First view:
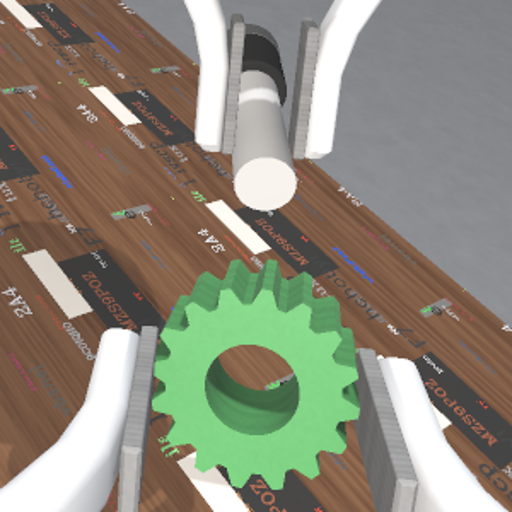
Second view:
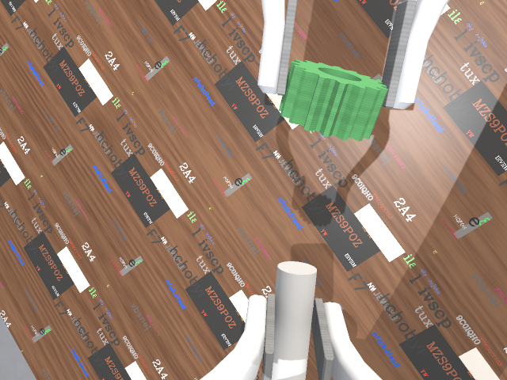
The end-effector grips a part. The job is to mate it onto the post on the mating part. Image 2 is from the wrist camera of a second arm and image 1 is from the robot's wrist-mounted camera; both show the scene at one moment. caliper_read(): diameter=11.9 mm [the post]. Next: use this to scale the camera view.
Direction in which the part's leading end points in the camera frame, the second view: [-0.22, 0.86, 0.45]
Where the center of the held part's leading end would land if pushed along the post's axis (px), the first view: (243, 193)
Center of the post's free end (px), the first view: (265, 184)
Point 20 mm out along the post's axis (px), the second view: (303, 202)
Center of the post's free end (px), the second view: (297, 267)
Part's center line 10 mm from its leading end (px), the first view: (253, 377)
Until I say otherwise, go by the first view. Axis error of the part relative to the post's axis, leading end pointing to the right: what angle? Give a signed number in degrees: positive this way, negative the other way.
5
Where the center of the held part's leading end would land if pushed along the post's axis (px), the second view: (309, 266)
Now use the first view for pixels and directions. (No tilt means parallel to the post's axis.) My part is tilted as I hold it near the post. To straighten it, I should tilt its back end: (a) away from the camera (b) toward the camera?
a
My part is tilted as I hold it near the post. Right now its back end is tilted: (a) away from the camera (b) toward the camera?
b
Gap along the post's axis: 44.0 mm
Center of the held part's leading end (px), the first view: (258, 349)
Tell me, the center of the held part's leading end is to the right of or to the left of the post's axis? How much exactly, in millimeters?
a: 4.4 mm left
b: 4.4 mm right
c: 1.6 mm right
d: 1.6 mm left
a
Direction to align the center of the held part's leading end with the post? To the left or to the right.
Right
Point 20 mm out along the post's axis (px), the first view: (273, 244)
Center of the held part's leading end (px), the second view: (324, 121)
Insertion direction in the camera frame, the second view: [-0.08, 0.99, 0.14]
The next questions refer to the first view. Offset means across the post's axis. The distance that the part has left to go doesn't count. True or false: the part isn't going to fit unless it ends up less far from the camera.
True
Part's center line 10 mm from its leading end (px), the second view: (335, 88)
